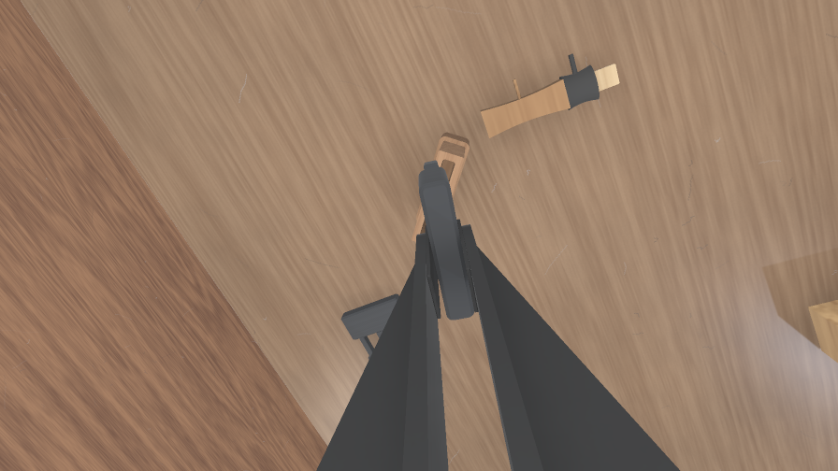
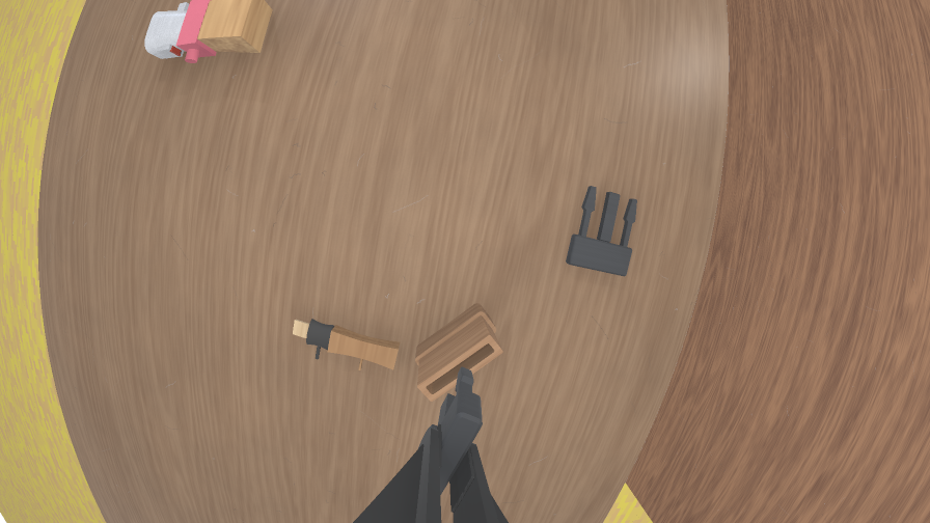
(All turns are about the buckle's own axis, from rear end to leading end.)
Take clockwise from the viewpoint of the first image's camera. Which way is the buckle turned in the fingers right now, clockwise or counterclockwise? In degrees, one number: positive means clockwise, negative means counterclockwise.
0
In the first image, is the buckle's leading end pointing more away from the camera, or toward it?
away
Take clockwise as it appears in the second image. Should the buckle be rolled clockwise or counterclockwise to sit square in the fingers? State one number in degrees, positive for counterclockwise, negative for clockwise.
0
